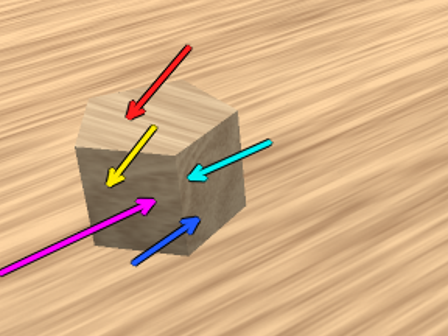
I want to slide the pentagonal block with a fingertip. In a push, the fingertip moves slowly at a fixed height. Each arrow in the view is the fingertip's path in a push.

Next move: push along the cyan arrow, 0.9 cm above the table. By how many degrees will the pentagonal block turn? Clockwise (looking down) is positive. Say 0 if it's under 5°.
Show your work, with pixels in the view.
The push goes from [269, 142] to [190, 177].
In the view, it goes mostly left.
The center of mass is at [159, 165]. Projected to the push's height, it's at [163, 191].
The push's line passes through the center of mass.
Pushing left, through the center of mass, slides it with almost no turn.
Answer: 0
